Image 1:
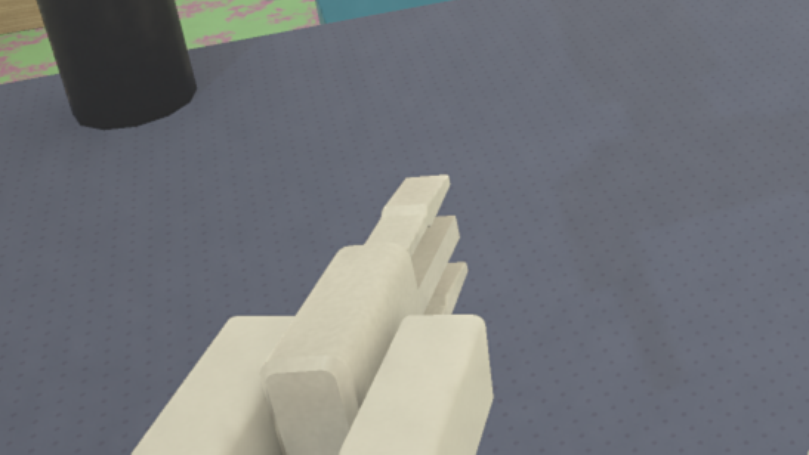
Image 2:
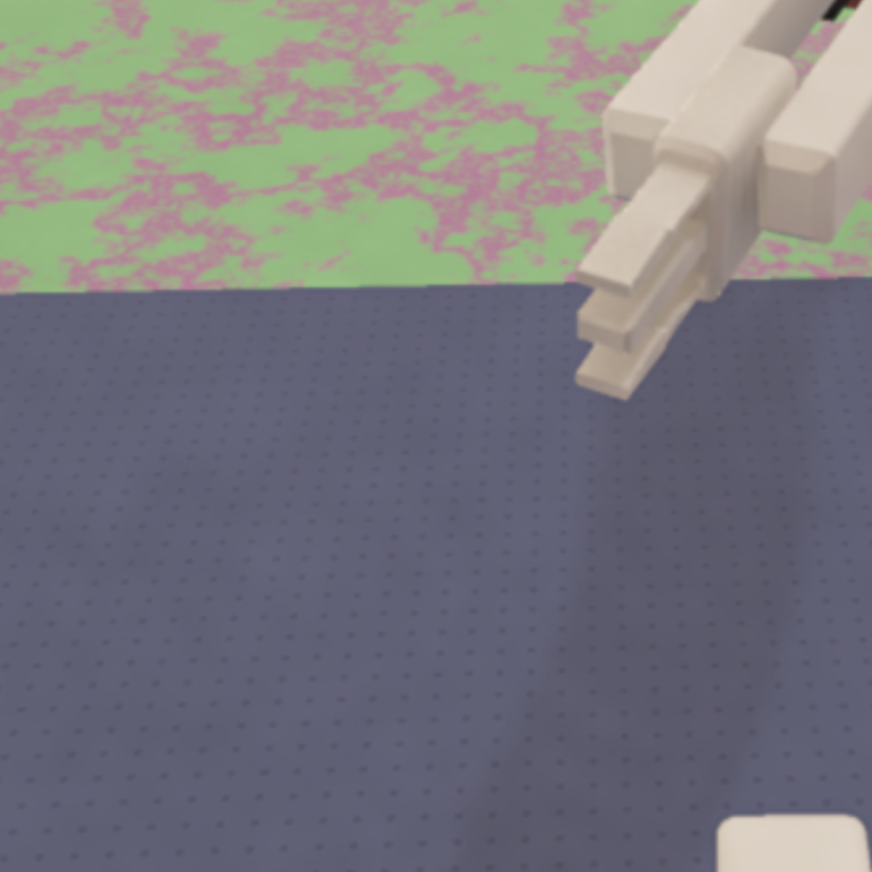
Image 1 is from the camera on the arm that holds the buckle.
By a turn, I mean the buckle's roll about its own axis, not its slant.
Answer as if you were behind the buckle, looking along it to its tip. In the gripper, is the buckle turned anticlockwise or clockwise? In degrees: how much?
anticlockwise, 4.7°

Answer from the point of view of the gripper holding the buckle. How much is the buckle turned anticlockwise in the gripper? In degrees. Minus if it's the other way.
4.7

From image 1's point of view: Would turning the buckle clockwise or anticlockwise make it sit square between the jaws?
clockwise
